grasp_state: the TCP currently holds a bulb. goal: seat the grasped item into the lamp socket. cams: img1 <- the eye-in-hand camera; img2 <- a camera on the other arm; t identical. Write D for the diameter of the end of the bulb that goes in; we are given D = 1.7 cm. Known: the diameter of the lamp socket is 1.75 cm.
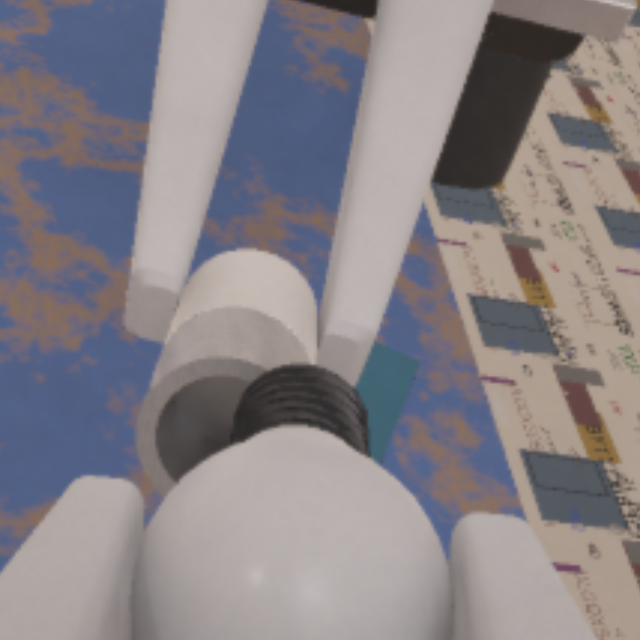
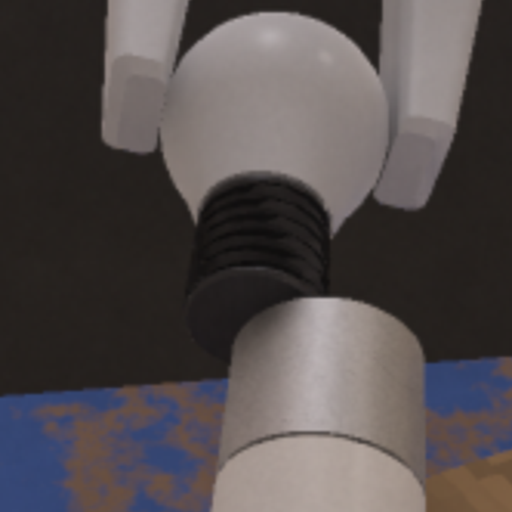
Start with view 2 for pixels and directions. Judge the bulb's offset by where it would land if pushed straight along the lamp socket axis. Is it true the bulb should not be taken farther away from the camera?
No

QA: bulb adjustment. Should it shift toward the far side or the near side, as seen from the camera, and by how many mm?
Far side, 5.1 mm

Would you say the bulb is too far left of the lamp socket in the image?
Yes

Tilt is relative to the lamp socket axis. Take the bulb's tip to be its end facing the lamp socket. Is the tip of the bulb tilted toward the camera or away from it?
toward
